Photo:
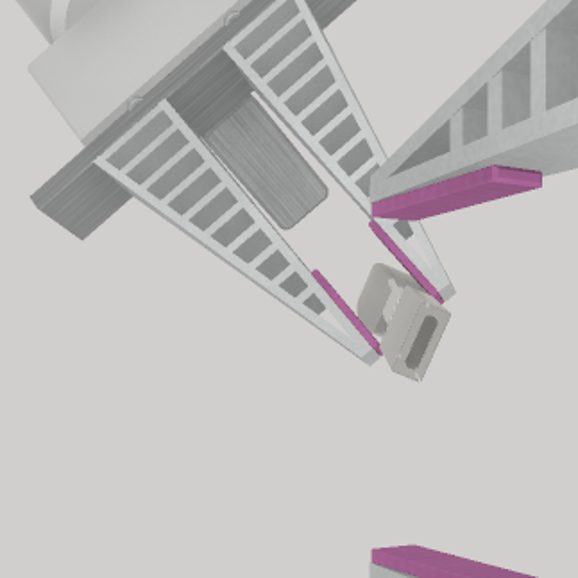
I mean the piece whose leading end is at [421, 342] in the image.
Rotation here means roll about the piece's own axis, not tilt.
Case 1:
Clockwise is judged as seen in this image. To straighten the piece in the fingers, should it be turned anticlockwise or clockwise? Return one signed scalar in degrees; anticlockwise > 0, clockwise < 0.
-27

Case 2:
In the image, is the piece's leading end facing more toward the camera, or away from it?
Toward

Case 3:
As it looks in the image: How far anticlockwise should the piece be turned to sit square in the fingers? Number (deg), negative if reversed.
-27
